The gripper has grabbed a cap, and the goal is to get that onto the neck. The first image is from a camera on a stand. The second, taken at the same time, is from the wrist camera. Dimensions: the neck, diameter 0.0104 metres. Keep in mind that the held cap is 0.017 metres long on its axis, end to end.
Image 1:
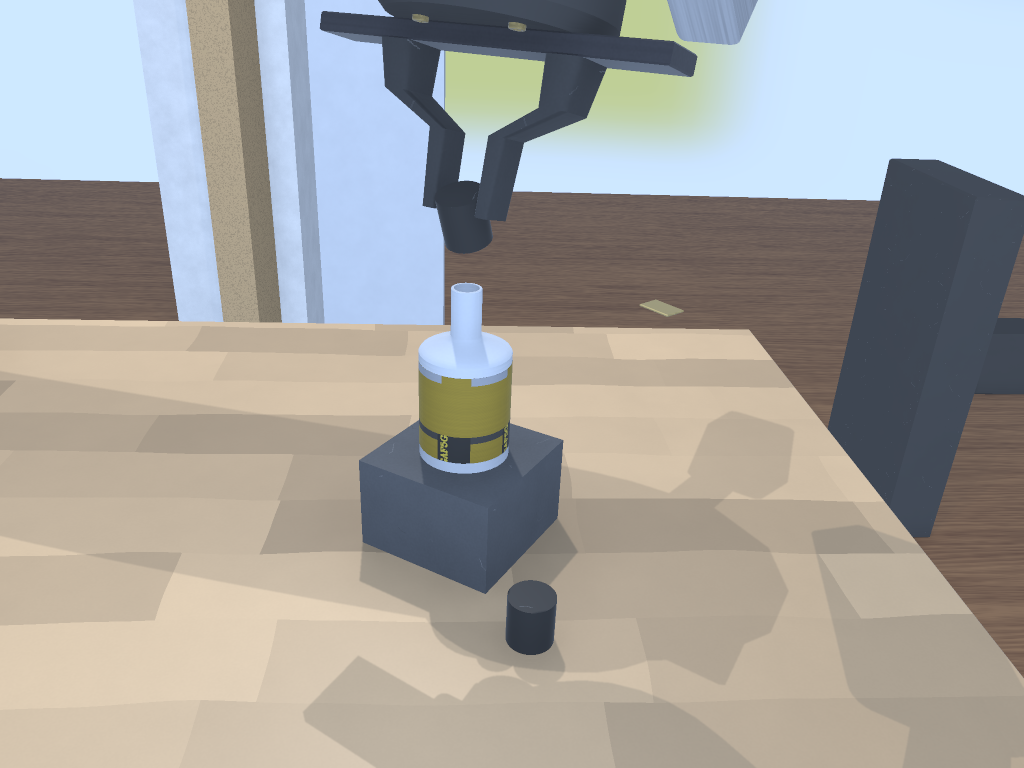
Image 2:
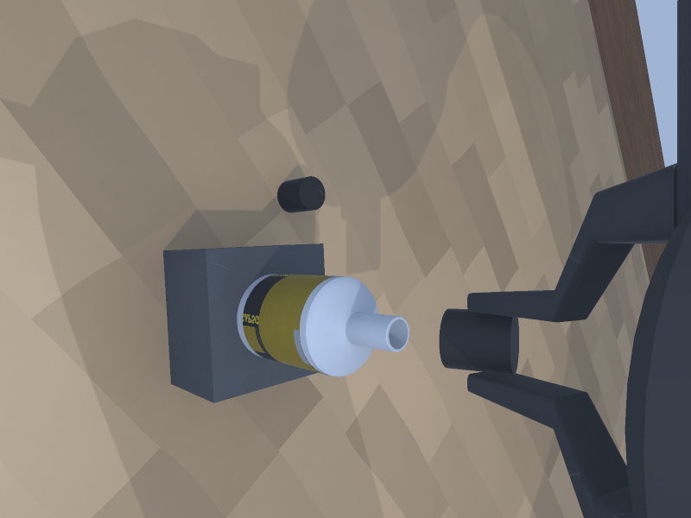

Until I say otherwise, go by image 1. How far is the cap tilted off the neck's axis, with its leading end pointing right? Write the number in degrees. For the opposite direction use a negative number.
11
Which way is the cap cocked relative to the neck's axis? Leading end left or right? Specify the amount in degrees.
11° right
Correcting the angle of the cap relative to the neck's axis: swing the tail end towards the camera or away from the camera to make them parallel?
away
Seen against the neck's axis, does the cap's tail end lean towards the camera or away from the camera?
towards
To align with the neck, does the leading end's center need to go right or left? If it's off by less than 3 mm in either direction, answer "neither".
neither
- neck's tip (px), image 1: (466, 287)
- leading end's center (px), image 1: (469, 240)
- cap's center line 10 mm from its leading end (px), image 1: (463, 213)
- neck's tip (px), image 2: (398, 334)
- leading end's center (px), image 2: (447, 337)
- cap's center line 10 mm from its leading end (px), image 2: (486, 340)
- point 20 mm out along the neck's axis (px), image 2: (458, 343)
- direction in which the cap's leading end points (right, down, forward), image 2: [-0.89, 0.00, 0.46]
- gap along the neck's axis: 16 mm
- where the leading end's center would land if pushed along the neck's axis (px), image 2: (399, 331)
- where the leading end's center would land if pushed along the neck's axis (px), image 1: (468, 288)
